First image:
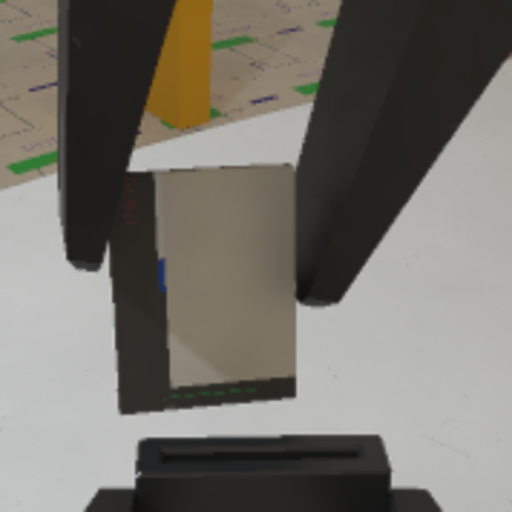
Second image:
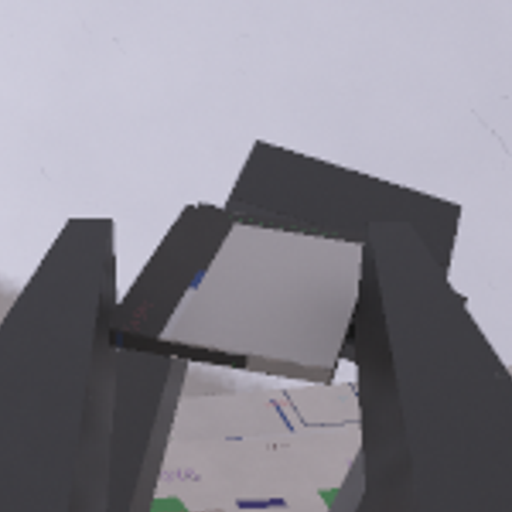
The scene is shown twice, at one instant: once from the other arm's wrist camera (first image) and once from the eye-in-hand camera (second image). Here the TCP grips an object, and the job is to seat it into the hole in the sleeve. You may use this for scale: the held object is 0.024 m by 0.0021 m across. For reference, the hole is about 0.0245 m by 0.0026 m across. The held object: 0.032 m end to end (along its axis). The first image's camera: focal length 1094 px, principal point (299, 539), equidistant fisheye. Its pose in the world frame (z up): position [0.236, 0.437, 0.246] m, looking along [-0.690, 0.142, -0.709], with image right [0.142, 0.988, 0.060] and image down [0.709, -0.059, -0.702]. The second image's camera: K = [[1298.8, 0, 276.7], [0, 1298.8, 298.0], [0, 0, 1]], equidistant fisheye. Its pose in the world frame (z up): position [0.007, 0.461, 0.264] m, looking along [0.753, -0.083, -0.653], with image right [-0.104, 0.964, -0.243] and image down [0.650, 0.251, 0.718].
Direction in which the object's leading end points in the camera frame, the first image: [0.01, 0.90, 0.44]

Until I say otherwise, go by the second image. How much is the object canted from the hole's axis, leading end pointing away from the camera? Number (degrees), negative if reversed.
8
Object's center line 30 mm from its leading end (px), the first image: (200, 183)
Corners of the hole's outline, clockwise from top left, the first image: (164, 449), (358, 446), (361, 456), (163, 460)
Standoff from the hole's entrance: 0.3 mm
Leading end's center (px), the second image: (280, 226)
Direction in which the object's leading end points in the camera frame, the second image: [0.21, -0.46, 0.86]

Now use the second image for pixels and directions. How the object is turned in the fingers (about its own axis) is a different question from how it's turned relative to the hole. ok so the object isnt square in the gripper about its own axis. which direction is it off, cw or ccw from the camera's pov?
cw

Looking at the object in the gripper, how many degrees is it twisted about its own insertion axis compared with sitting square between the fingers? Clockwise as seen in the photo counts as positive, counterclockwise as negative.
3°
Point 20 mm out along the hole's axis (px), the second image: (273, 421)
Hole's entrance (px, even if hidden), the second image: (309, 319)
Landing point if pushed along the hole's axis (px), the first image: (208, 406)
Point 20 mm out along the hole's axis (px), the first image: (264, 305)

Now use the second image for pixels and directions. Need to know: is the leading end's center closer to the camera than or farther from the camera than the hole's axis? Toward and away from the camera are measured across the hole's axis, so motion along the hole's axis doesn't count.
Closer
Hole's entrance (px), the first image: (262, 452)

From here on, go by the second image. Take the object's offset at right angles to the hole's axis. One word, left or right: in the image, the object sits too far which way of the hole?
left

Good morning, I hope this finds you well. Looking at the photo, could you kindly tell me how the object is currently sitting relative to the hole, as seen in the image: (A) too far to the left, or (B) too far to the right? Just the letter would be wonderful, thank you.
A
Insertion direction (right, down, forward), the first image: [-0.03, 0.82, 0.57]

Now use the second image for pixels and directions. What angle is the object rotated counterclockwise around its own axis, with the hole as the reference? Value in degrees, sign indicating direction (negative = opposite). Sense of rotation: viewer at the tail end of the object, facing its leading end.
10

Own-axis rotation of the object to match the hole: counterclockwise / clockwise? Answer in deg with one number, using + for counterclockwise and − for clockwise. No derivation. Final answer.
-10
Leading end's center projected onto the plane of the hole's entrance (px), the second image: (281, 225)
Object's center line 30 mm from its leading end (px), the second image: (220, 347)
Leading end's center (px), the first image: (208, 404)

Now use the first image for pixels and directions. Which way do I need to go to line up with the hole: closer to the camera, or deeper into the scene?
Closer to the camera.

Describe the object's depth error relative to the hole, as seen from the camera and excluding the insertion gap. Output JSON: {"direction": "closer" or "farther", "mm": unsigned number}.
{"direction": "farther", "mm": 12.6}
